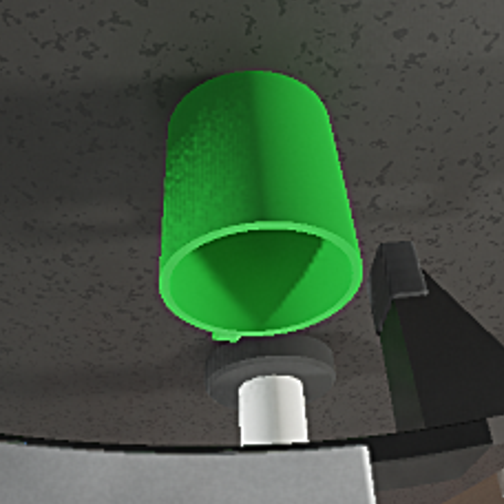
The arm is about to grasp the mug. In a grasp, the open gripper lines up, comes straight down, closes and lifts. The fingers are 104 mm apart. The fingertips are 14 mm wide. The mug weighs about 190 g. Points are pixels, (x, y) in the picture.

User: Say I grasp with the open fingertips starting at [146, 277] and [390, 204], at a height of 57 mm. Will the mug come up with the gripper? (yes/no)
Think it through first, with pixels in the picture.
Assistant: Way in: clear.
The fingers overlap it by 25 mm from their tips.
Width at the pads: 72 mm
Once gripped, the pads press on it head-on.
Weight: about 190 g
Center of mass: [250, 202], 5 mm horizontally from the middle of where it's gripped
The pads can hold that.
Answer: yes
